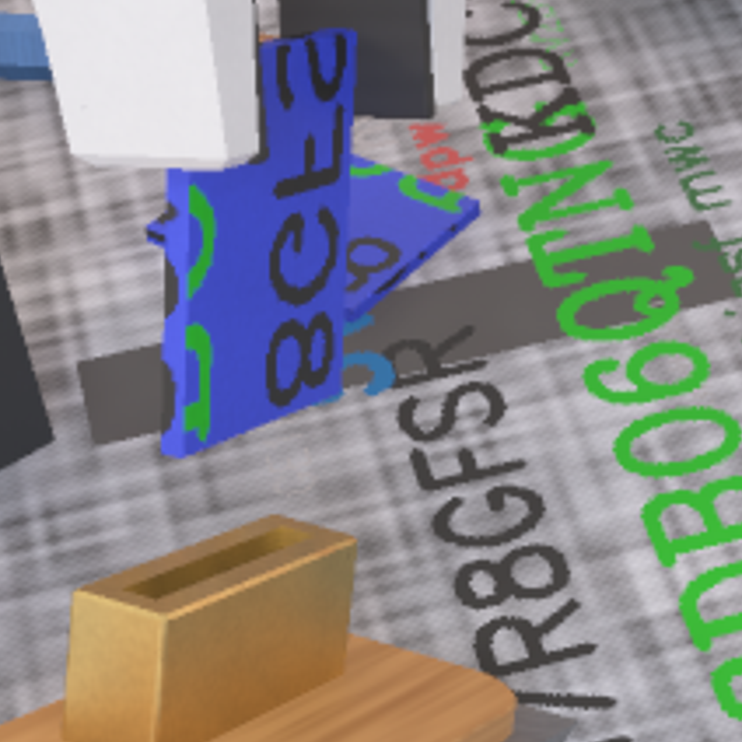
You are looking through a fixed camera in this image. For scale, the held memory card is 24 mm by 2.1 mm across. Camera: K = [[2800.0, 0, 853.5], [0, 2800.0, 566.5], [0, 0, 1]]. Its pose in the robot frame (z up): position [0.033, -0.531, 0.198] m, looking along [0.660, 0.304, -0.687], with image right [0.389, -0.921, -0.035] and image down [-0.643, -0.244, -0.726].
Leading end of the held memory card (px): (254, 423)
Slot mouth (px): (222, 561)
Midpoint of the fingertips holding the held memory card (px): (278, 137)
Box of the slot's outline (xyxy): [120, 526, 315, 599]
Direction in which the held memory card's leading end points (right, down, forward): [-0.10, 0.94, 0.33]
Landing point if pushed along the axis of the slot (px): (238, 602)
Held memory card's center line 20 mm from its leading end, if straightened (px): (276, 190)
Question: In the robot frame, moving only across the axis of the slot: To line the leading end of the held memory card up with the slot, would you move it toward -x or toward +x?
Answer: +x
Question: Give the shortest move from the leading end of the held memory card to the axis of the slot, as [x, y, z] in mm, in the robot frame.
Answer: [7.3, 7.0, -3.9]
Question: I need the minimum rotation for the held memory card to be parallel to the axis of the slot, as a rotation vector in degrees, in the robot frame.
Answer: [2, 3, -1]
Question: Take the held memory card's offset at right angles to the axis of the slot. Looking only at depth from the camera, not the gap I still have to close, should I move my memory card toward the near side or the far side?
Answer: Toward the far side.
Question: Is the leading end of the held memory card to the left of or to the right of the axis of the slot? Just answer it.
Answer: Right
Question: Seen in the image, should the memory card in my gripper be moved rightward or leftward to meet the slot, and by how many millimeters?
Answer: Leftward, 1.7 mm
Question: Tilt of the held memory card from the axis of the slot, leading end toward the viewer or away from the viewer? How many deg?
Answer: 2° away
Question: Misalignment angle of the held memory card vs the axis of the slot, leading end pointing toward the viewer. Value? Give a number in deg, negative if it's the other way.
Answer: -2
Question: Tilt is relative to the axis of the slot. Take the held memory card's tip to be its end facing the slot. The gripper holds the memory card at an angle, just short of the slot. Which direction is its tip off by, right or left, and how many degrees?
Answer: Right, 3 degrees
